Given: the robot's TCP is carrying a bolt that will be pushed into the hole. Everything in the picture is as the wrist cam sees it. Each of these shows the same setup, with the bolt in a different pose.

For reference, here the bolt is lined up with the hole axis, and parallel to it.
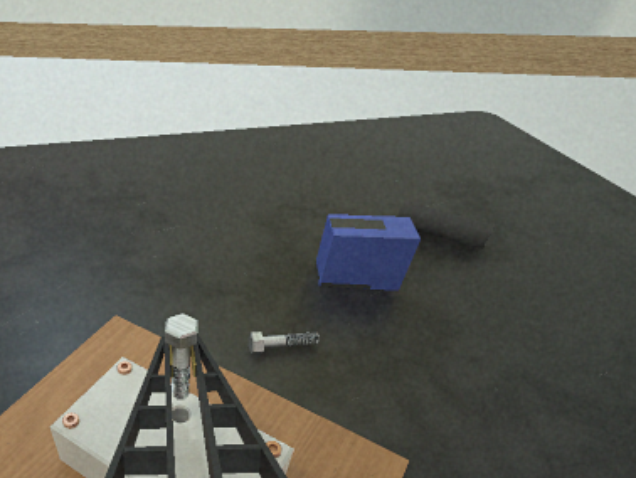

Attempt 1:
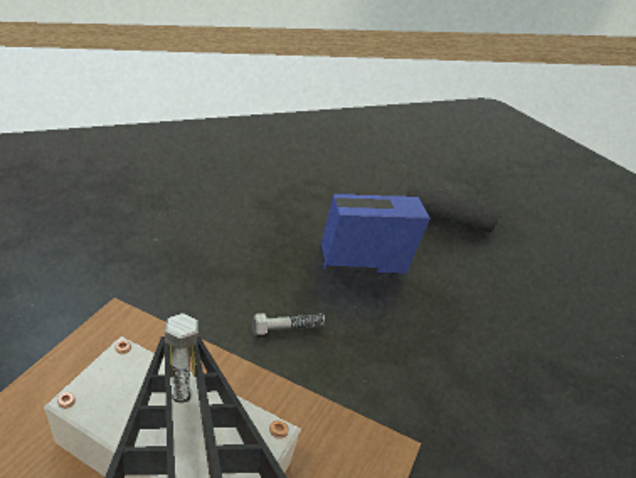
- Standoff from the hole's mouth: 0.2 mm

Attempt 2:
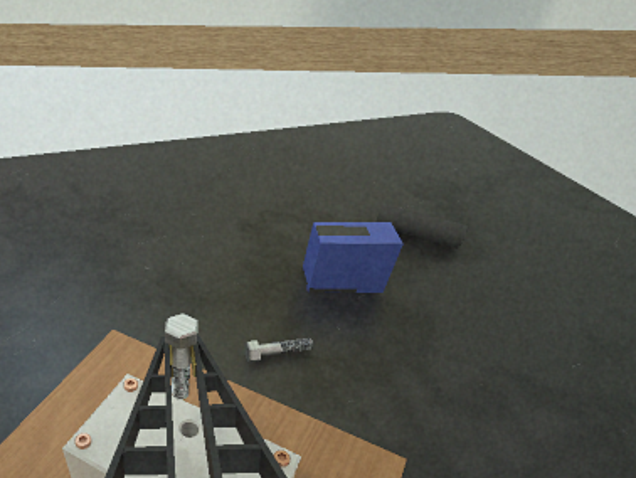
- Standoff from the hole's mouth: 19.3 mm

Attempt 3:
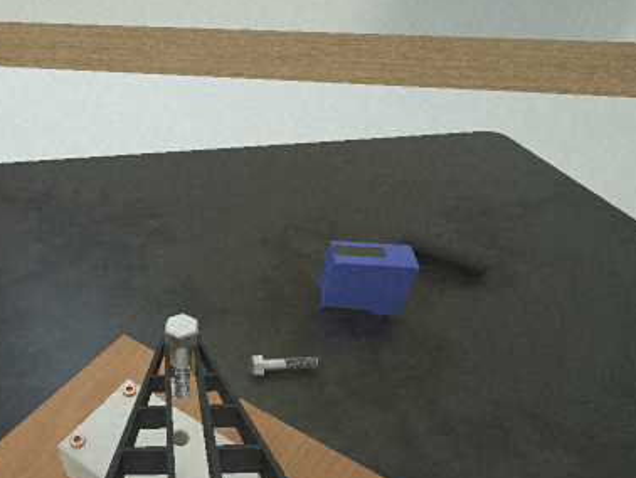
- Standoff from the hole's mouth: 26.3 mm

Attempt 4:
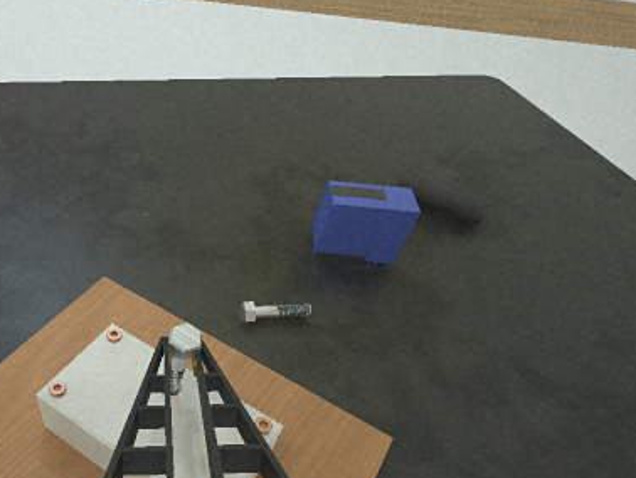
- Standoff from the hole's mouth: 1.2 mm

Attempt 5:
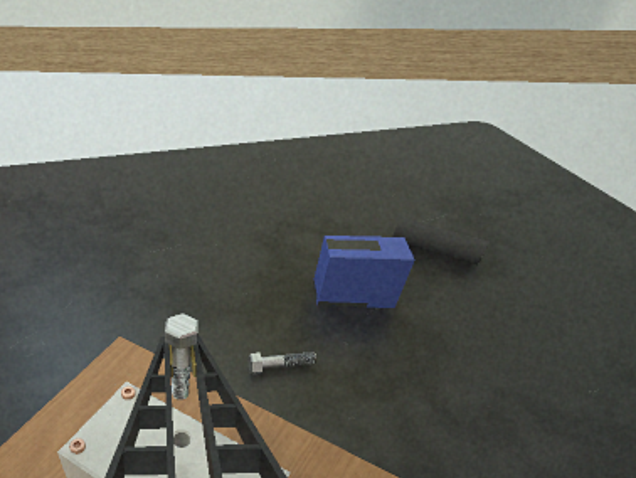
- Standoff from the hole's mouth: 24.9 mm

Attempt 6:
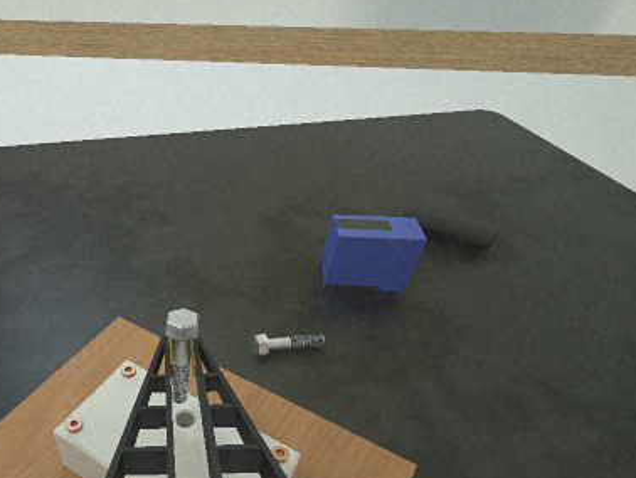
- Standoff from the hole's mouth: 12.3 mm

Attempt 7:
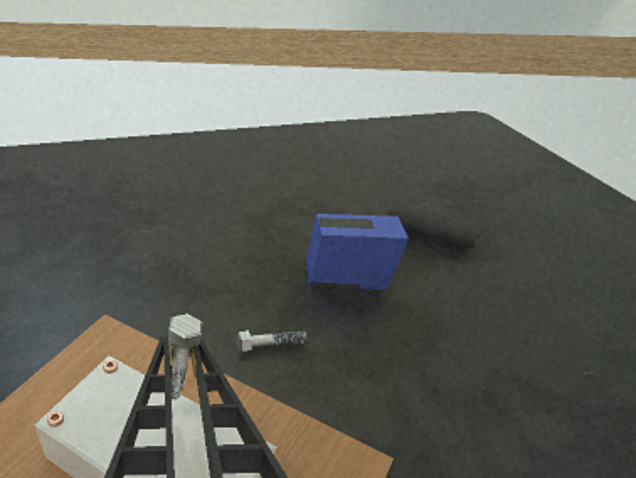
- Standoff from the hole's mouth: 12.0 mm
